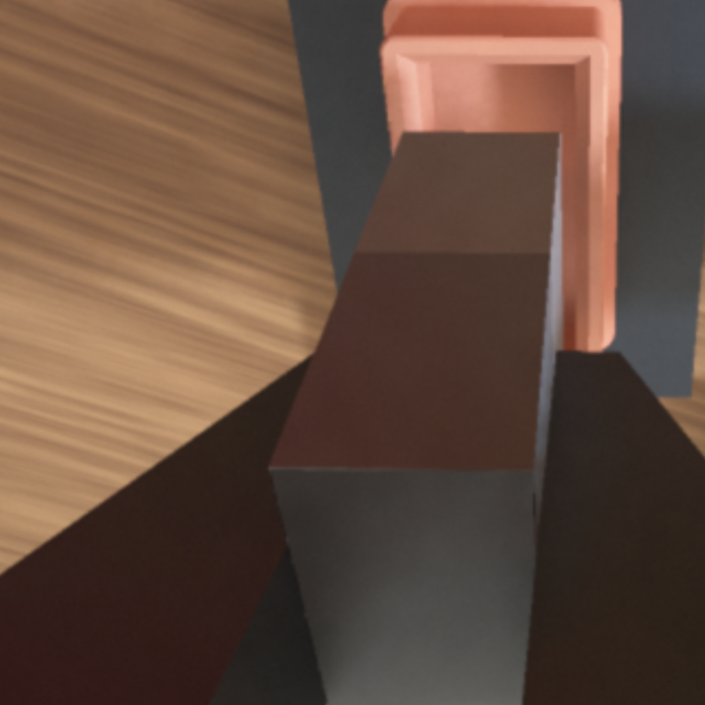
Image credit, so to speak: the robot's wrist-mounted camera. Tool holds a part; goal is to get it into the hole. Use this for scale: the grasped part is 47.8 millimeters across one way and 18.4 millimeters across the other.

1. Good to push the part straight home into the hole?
Yes. It's lined up and straight, so slide it straight in.
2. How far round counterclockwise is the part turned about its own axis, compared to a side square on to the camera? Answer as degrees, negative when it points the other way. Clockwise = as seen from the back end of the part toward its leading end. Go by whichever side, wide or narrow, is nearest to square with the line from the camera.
10
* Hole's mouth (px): (502, 234)
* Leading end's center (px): (491, 298)
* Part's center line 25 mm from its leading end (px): (470, 433)
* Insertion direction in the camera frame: [0.02, -0.54, 0.84]
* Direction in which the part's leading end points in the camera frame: [0.02, -0.54, 0.84]
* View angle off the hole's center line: 32°
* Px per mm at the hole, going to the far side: 5.9
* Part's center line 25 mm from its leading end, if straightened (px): (469, 432)
